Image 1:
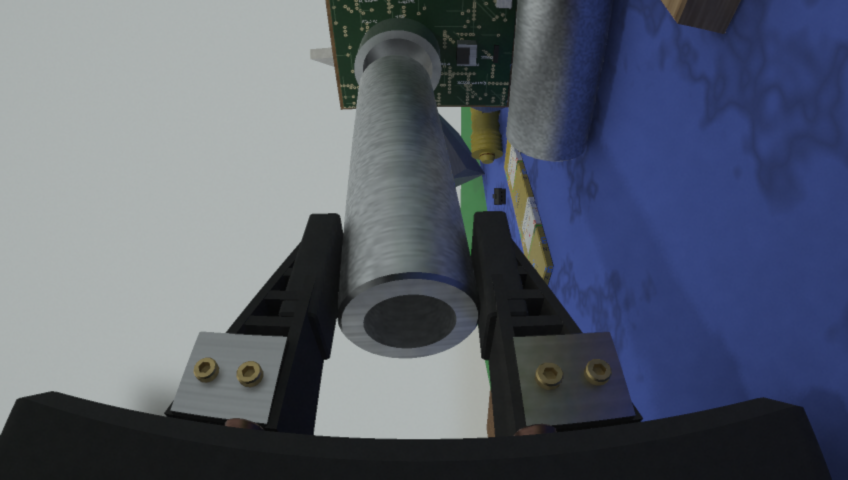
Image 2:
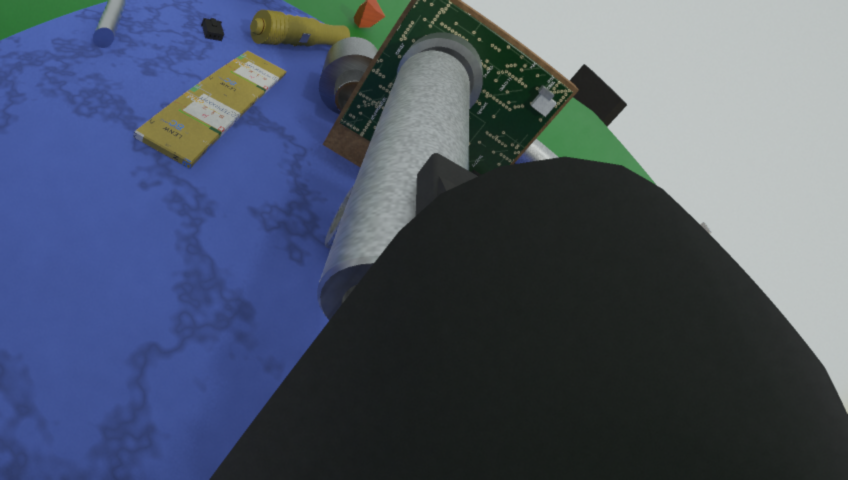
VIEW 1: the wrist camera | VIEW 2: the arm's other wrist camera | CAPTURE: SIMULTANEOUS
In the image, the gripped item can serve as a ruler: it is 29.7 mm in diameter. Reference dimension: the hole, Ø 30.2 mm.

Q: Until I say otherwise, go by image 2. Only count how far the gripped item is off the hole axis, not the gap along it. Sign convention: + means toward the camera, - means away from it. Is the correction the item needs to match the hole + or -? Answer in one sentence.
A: The correction is -.

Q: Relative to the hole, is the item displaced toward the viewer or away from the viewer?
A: Toward the viewer

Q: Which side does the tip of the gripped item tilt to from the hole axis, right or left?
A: Left

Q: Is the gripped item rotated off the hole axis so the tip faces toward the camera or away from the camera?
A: Toward
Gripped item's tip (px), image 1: [395, 88]
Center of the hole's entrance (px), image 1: [397, 70]
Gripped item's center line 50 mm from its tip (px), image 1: [398, 152]
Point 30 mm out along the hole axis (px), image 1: [393, 104]
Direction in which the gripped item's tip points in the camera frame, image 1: [-0.08, -0.69, 0.72]
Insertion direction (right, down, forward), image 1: [0.00, -0.75, 0.66]
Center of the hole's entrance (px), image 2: [439, 79]
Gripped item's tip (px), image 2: [433, 84]
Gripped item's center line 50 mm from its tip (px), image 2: [420, 145]
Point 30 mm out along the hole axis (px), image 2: [432, 100]
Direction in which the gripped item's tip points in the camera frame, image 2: [0.09, -0.68, 0.73]
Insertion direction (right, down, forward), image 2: [0.12, -0.59, 0.80]
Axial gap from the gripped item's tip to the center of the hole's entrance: 13.2 mm
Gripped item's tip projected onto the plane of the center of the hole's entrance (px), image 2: [436, 76]
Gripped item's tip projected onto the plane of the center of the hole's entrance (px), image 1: [396, 74]
